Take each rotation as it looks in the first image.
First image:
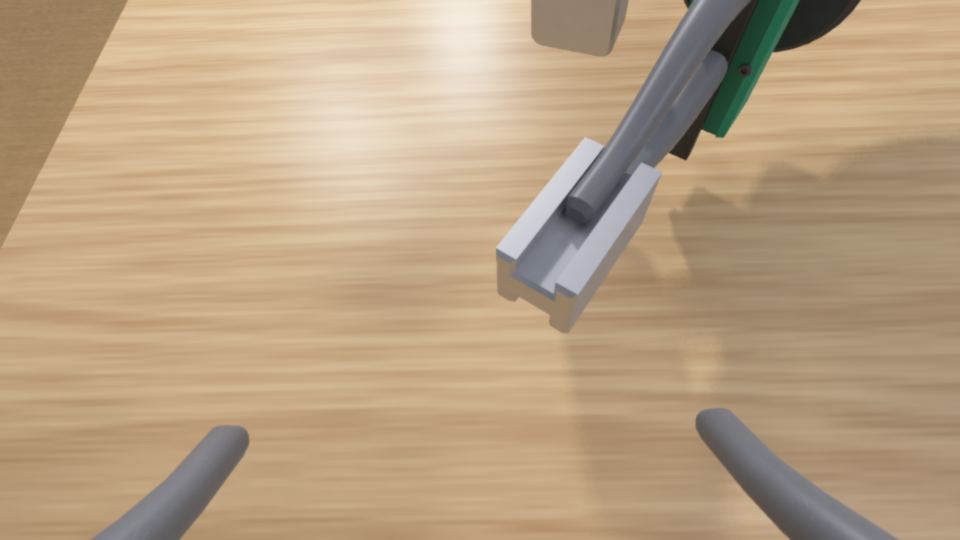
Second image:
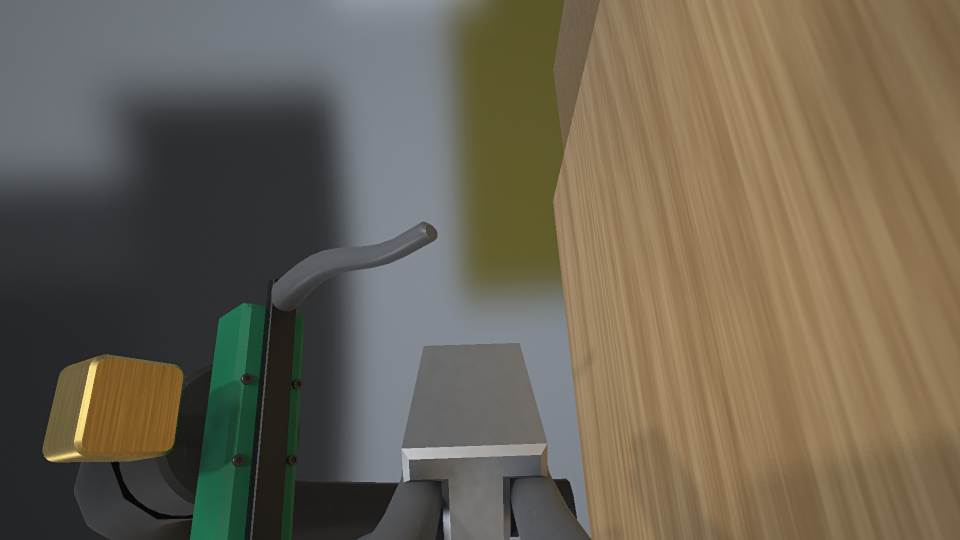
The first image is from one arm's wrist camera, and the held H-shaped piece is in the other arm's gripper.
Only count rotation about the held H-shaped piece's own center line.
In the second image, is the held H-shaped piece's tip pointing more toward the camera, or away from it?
away

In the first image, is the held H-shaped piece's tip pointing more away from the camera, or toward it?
toward
